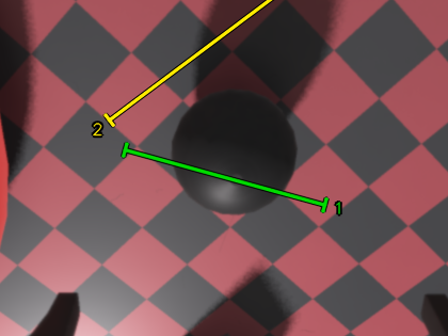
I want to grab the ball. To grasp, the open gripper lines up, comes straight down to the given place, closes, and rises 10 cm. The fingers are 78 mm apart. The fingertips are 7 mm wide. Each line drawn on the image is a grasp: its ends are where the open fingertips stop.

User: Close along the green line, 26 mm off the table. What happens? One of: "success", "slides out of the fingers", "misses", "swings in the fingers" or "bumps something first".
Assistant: success
